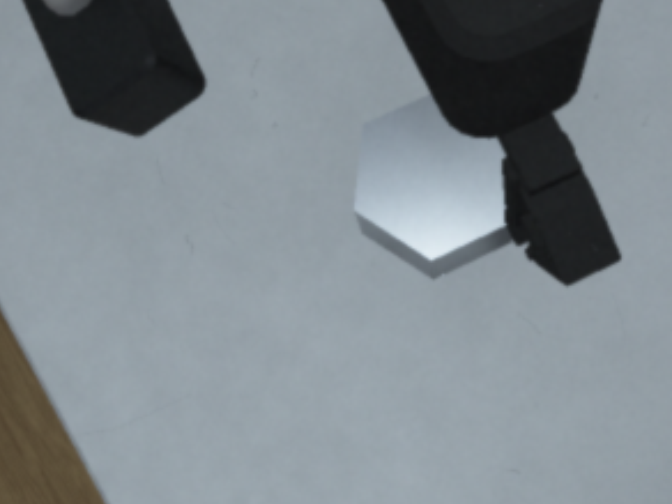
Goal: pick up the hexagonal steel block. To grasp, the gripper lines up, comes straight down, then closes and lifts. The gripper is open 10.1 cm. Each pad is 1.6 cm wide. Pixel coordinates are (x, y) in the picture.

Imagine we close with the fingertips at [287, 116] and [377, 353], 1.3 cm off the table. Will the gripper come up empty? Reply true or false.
true
